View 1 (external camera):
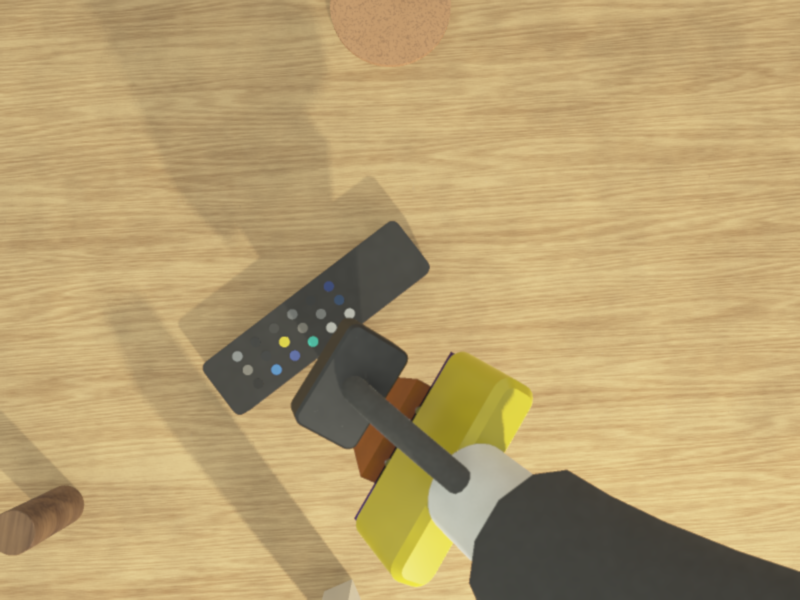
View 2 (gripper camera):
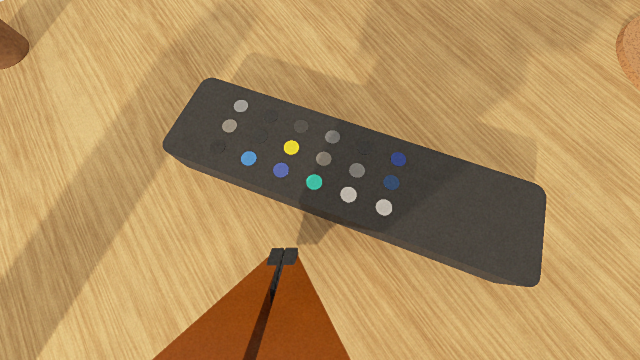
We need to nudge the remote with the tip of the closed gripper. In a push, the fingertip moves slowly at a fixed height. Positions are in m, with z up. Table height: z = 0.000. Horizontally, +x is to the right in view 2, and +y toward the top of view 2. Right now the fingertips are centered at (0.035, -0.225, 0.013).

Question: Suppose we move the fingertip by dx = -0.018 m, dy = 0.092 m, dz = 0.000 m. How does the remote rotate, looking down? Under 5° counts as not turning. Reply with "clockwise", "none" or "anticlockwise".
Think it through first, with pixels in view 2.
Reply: The push goes from (285, 264) to (260, 83).
In view 2, it goes mostly up.
The center of mass is at (346, 174).
The push's line passes left of the center of mass.
Pushing up, left of the center of mass, turns it clockwise.
Answer: clockwise

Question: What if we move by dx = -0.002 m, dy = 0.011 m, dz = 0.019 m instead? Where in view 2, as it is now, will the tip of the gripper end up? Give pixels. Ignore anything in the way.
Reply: (276, 233)
